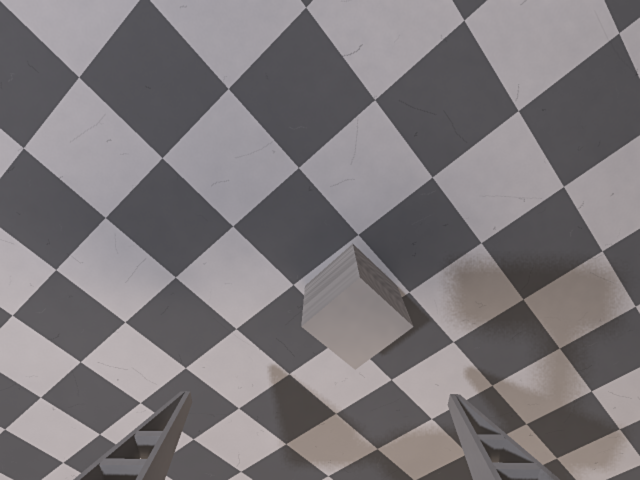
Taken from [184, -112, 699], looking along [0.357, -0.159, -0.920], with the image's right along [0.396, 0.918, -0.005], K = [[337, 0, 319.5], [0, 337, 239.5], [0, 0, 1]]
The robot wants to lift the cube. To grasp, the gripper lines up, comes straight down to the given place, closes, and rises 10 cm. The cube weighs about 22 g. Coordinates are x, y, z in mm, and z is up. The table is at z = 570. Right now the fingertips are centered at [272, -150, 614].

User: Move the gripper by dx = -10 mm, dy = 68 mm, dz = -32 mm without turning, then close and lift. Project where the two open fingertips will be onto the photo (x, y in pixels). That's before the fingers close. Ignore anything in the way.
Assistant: [356, 262] and [584, 264]

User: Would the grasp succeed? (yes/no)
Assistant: no

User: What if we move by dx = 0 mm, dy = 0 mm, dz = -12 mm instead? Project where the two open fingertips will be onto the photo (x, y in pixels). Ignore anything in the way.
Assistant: [202, 370] and [437, 373]
